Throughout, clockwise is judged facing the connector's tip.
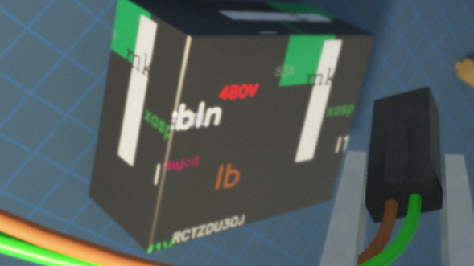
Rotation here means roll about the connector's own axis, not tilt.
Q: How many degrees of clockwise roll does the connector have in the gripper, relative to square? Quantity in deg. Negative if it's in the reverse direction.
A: +20
